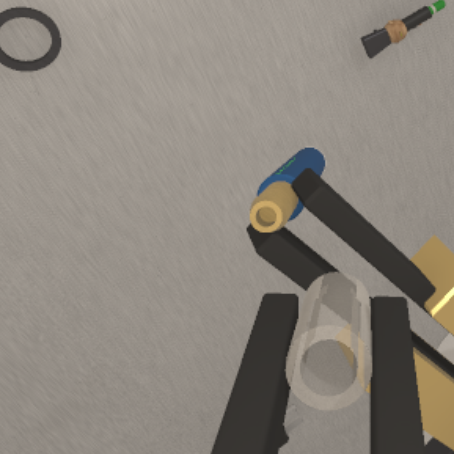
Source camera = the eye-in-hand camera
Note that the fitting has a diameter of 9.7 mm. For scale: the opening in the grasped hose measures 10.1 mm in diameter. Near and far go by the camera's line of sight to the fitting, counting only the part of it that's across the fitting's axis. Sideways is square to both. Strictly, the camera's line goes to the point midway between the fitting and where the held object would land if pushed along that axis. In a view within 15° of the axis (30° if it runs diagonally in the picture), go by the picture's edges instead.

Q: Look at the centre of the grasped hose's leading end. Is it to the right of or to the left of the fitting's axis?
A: right
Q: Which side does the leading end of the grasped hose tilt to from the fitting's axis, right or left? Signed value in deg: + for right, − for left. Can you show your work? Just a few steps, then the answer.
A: Leading end at (337, 304)
30 mm back along its center line: (329, 363)
If it were straight, that would be at (329, 363)
The difference has a component of 0.0 px right
At about 5.62 px/mm, that's 0.0 / 5.62 = 0.0 mm
Its rear end leans asin(0.0 / 30) = 0° that way
So: 0
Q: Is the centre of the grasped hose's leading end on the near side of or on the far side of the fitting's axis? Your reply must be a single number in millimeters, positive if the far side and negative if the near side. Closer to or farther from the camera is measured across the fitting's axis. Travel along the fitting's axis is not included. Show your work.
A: Leading end at (337, 304), fitting at (266, 216)
Gap along the axis ≈ 4.7 mm
Pushed straight on, it lands at (337, 297)
Its miss has a component of 50.8 px to the far side
Scale that way ≈ 4.23 px/mm
Offset = 50.8 / 4.23 = 12.0 mm
So: 12.0
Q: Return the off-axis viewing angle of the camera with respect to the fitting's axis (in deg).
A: 15
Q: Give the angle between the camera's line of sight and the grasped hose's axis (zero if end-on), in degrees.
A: 20
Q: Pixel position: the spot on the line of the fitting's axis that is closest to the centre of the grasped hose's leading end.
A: (262, 220)
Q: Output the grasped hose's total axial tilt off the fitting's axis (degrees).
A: 0
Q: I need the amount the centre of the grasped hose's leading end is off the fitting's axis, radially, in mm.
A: 25.5
